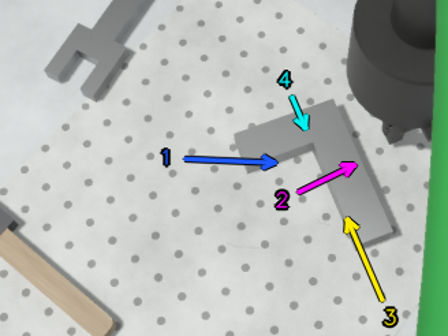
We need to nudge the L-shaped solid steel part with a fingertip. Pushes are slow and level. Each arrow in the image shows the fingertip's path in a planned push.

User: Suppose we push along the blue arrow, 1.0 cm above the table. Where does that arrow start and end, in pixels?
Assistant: From [185, 159] to [274, 162]

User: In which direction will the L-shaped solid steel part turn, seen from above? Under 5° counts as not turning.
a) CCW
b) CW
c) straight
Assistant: c
